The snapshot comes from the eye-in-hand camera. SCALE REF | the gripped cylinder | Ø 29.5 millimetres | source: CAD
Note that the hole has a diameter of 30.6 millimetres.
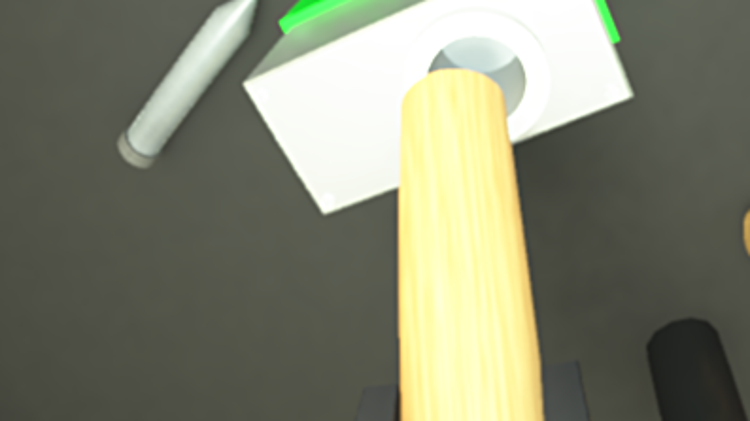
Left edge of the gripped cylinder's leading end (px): (407, 102)
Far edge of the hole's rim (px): (471, 127)

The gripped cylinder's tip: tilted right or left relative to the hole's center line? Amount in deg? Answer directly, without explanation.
Left, 7.6°

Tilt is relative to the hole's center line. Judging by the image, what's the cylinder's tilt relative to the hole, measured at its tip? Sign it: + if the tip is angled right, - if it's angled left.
-7.6°

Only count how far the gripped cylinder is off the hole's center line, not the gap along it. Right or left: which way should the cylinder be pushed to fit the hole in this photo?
It should be pushed to the right.

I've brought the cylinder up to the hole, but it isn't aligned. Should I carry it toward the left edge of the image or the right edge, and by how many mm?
The right edge, 6 mm
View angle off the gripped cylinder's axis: 45.5°
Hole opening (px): (476, 82)
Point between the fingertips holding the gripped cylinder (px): (474, 395)
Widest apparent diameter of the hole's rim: 102 px
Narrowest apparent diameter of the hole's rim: 93 px
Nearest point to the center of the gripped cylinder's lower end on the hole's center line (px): (475, 100)

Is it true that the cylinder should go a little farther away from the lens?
No

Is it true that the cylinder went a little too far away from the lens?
Yes

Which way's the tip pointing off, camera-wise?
Toward the camera.
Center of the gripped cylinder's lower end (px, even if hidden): (452, 103)
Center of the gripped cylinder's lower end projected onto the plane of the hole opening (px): (455, 85)
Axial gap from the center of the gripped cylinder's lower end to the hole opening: 13 mm
